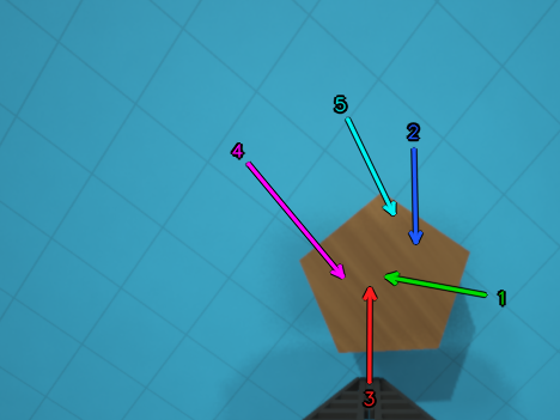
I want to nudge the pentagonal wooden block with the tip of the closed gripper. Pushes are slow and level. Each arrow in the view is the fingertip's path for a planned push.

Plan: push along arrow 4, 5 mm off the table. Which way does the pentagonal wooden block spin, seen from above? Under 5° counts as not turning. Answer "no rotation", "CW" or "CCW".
CCW
